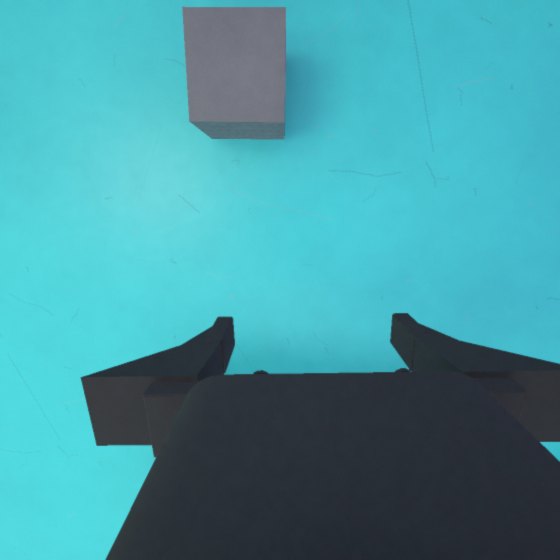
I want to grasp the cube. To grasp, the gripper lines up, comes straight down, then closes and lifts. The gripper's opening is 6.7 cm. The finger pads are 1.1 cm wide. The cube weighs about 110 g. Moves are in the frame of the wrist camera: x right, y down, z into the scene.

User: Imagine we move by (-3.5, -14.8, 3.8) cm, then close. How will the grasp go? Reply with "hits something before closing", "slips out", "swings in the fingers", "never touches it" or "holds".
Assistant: holds

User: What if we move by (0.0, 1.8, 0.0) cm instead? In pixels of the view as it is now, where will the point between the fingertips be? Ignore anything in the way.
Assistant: (312, 370)

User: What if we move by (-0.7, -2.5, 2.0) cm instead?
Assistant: (294, 272)
